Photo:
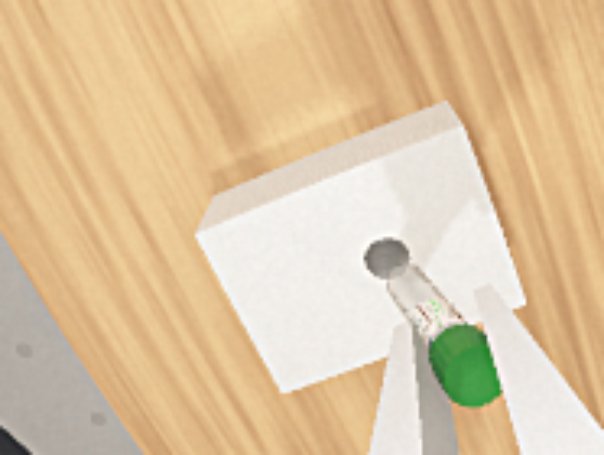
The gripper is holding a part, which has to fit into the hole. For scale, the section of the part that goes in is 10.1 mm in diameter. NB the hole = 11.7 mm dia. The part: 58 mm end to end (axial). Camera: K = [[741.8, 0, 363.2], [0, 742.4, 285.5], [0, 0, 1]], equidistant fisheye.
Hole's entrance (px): (387, 258)
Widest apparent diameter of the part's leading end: 36 px
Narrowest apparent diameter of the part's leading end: 33 px
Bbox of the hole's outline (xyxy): [364, 237, 410, 279]
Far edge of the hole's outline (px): (390, 279)
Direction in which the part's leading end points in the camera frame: [-0.17, -0.30, 0.94]
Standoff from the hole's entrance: 5.9 mm
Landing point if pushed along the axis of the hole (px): (402, 271)
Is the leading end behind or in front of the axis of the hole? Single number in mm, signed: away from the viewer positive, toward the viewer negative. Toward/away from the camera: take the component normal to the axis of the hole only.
4.2
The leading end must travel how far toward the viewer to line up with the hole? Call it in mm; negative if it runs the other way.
4.2
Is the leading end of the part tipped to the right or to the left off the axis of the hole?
Left
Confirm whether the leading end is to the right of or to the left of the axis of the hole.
Right
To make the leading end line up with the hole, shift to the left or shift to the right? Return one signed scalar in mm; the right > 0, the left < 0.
-3.5
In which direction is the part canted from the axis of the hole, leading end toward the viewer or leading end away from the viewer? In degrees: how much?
Away, 7°
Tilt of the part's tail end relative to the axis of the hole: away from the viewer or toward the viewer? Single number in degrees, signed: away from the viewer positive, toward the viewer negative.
-7
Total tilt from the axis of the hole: 12°
